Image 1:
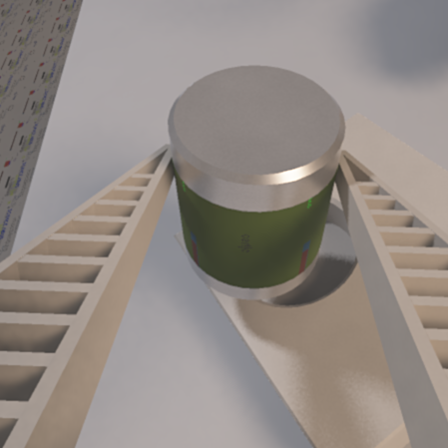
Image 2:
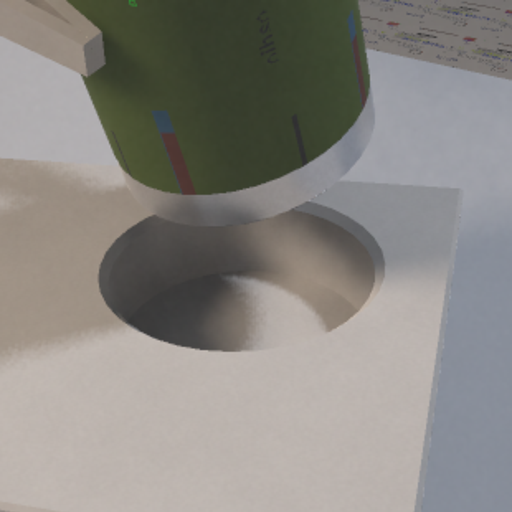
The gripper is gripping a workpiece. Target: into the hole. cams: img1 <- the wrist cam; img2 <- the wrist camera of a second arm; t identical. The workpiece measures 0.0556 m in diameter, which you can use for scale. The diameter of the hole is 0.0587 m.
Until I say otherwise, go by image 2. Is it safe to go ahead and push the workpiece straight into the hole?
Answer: Not yet. Swing the workpiece's top 12° to the right and 11° further from the camera, pivoting on its lower end. Move the workpiece 2.7 mm to the left and 16.2 mm nearer to the camera. Then slide it straight in.
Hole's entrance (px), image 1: [291, 243]
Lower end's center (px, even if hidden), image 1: [252, 240]
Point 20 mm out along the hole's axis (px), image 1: [282, 217]
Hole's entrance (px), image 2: [239, 264]
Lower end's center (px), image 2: [247, 144]
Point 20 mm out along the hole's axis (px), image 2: [236, 182]
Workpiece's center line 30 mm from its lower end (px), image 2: [213, 22]
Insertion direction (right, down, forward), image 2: [0.08, 0.76, 0.64]
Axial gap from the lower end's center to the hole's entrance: 20.4 mm
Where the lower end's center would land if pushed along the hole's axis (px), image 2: [250, 226]
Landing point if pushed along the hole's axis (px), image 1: [263, 266]

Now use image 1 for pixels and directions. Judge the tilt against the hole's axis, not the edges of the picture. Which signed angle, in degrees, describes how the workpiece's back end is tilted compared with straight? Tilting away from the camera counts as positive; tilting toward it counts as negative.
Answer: -5°

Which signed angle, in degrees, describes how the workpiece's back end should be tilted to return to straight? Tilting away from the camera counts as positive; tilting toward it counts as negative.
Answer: +5°
